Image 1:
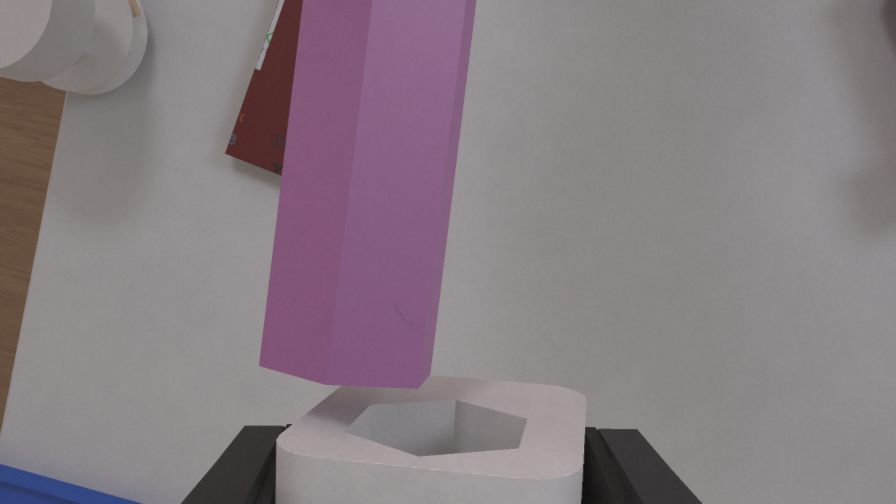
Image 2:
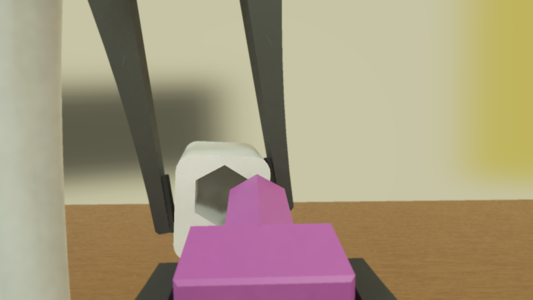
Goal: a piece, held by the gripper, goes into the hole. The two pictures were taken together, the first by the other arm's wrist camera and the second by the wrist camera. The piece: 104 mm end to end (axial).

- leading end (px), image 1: (348, 370)
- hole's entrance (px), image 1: (439, 424)
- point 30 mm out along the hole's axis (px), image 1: (447, 209)
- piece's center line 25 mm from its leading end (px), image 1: (369, 197)
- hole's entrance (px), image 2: (223, 197)
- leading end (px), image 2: (257, 204)
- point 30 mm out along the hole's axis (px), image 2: (225, 214)
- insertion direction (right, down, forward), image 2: [-0.11, -0.11, 0.99]
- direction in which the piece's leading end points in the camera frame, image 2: [-0.03, -0.20, 0.98]
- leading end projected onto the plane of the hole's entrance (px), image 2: (256, 201)
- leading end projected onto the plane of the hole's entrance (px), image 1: (347, 413)
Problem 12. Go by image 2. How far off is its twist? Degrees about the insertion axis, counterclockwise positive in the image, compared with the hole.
+4
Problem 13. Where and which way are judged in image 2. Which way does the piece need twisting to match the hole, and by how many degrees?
Clockwise, 4°
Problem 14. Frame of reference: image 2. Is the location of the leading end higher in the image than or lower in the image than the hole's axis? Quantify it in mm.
2.0 mm lower
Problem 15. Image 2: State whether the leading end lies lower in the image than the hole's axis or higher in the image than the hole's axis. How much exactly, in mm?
2.0 mm lower
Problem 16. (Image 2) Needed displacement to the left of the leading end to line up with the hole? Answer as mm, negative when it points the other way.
13.7
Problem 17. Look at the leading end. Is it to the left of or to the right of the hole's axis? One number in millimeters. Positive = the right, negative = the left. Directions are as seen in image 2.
13.7
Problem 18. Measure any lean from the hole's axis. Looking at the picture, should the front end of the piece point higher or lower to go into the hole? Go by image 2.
lower
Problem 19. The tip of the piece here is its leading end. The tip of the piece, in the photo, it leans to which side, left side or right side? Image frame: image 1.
left
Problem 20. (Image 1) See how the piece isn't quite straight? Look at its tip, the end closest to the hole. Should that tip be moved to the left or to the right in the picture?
Right
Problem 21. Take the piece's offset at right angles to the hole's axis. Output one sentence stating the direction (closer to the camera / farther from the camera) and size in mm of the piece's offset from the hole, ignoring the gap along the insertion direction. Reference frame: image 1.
The piece is 4.5 mm farther from the camera.
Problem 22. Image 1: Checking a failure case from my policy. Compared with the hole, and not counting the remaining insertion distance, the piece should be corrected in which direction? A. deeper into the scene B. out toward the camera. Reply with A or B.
B
